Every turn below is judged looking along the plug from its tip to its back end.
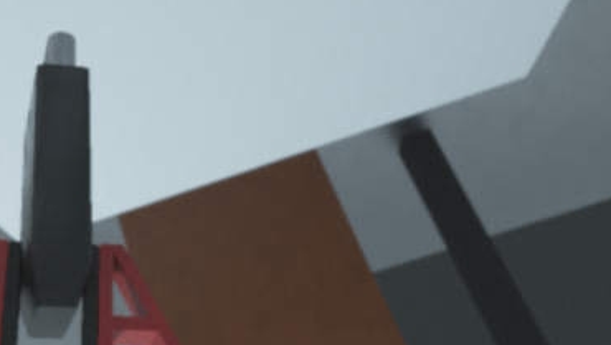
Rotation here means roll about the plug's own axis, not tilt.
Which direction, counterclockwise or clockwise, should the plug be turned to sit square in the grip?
Clockwise
